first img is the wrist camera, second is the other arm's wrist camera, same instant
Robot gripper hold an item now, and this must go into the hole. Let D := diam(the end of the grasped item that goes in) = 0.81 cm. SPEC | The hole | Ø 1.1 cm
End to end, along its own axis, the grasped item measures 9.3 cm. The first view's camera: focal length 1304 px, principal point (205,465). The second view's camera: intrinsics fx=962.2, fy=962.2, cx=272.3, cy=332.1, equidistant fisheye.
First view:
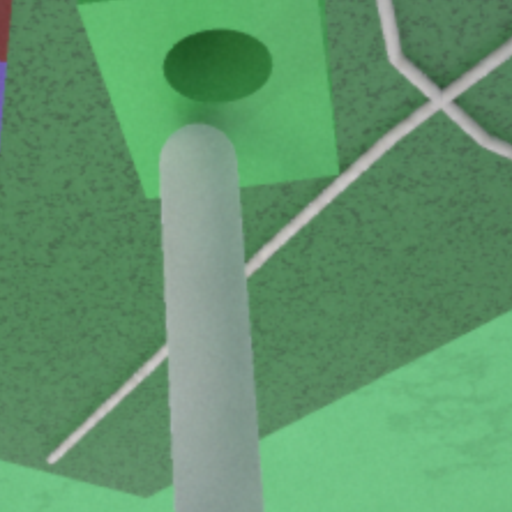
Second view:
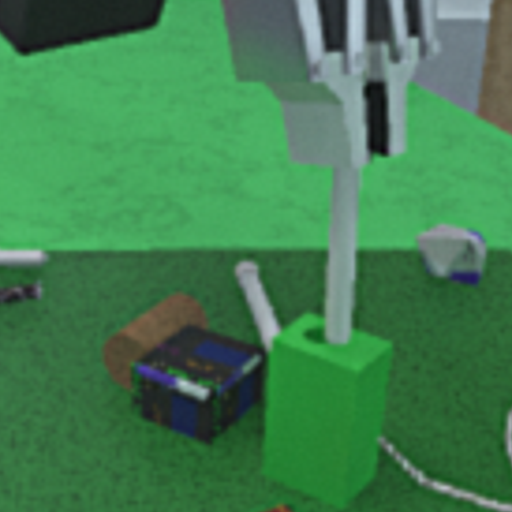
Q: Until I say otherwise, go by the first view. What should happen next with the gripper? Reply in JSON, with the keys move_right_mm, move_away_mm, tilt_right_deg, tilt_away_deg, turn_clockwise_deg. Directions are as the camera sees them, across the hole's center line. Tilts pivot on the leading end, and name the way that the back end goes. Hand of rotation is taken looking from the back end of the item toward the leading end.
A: {"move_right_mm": 2.4, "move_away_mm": -8.4, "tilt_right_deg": -1, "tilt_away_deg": 3, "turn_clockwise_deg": 0}
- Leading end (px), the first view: (196,134)
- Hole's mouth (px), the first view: (217,67)
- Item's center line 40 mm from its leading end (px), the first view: (217,474)
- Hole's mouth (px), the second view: (320,335)
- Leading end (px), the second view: (336,343)
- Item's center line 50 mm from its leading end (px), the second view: (345,188)
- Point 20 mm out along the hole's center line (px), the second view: (325,278)
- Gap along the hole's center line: 1.5 mm
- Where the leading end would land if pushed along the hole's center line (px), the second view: (336,348)
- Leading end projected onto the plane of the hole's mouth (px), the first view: (196,122)

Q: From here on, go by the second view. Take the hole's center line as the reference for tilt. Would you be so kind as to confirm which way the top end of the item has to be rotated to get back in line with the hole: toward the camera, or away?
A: Toward

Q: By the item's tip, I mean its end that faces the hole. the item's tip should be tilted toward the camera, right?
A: no
